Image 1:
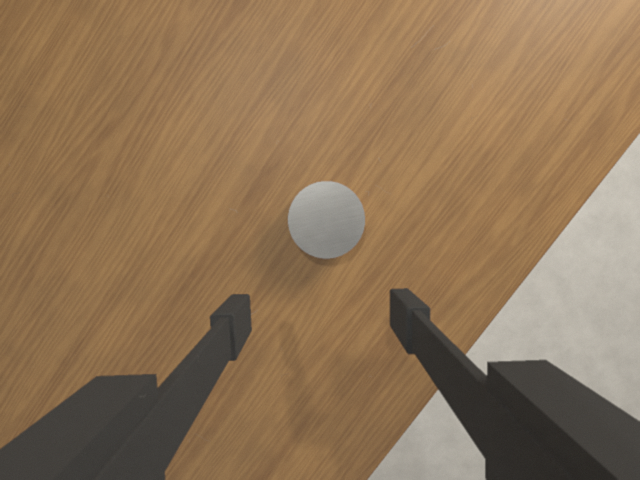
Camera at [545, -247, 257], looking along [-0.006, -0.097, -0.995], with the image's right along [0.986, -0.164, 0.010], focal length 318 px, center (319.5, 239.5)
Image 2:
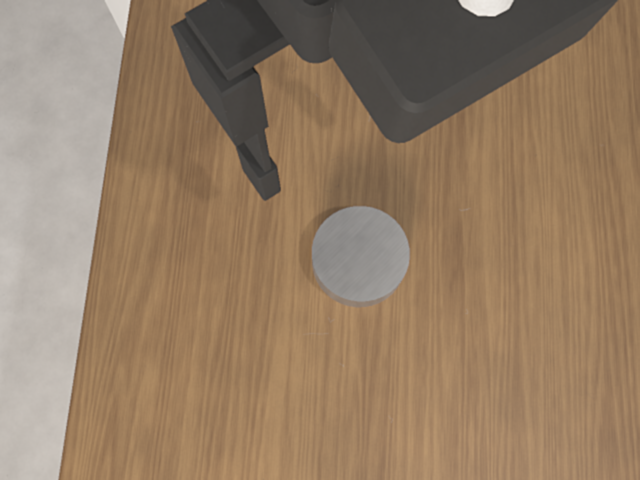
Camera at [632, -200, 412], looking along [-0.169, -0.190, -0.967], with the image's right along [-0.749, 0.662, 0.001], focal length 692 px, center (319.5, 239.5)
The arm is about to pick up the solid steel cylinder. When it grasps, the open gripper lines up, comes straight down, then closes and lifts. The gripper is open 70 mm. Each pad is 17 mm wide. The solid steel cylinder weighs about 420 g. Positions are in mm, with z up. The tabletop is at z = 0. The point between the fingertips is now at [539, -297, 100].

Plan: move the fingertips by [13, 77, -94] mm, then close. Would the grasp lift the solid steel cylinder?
No.

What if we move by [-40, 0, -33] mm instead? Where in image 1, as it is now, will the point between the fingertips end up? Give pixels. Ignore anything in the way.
[255, 303]

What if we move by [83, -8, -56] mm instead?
[441, 276]

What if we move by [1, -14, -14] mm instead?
[325, 326]

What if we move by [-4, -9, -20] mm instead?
[315, 316]

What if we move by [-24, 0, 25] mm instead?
[265, 338]

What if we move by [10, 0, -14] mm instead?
[337, 299]

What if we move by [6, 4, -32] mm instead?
[328, 285]

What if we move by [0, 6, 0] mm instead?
[318, 300]
